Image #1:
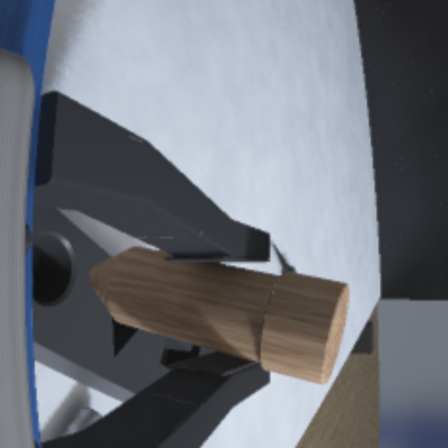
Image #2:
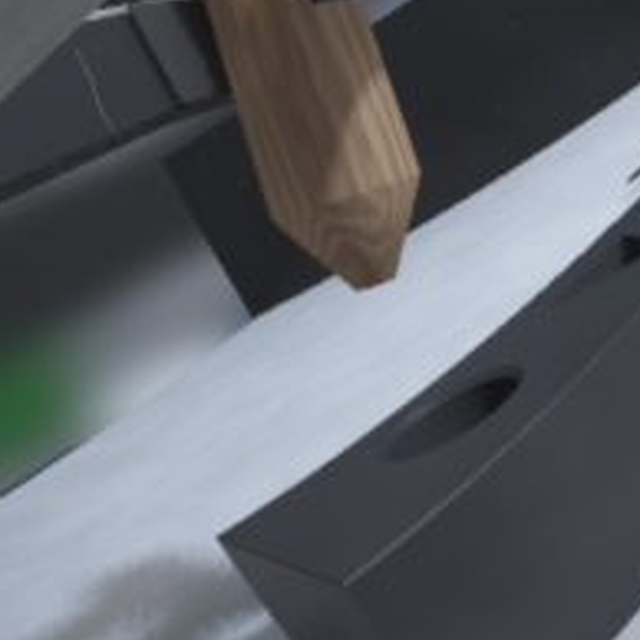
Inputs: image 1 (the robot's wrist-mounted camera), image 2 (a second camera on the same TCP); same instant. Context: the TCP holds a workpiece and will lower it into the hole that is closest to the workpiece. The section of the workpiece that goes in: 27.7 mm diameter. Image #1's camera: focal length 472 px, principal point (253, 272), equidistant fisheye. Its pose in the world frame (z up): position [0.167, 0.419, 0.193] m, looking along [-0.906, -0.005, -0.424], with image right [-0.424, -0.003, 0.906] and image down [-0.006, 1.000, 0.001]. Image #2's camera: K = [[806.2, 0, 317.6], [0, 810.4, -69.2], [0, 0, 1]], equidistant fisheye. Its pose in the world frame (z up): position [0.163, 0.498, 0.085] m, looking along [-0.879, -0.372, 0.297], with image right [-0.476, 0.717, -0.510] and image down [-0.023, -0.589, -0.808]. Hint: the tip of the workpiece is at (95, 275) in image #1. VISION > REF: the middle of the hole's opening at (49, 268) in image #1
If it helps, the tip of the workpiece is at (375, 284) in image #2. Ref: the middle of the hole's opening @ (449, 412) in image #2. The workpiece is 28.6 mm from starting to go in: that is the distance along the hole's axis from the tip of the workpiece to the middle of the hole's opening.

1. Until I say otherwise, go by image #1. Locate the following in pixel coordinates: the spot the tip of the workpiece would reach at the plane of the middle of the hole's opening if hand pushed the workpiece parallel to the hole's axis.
(46, 275)
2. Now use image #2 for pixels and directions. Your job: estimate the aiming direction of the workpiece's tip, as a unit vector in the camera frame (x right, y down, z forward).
[0.31, 0.90, -0.31]
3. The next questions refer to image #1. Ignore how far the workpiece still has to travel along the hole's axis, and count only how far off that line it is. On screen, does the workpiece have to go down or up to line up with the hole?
Up
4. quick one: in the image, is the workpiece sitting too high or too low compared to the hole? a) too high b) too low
b
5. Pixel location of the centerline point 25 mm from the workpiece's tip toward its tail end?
(151, 289)
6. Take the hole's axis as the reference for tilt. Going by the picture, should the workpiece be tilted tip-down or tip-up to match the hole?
tip-down
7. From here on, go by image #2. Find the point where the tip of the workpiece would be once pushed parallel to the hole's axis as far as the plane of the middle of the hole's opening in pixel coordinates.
(457, 412)
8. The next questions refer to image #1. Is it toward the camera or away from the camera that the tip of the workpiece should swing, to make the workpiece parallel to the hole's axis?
Away
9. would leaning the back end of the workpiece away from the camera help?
no
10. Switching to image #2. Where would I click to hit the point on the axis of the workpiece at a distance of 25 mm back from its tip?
(331, 152)
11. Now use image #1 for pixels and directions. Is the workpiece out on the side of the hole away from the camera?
No
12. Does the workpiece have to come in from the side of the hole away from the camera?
No
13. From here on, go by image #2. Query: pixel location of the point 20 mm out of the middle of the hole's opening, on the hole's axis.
(393, 325)
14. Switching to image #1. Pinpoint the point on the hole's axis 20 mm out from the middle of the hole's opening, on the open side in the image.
(82, 268)
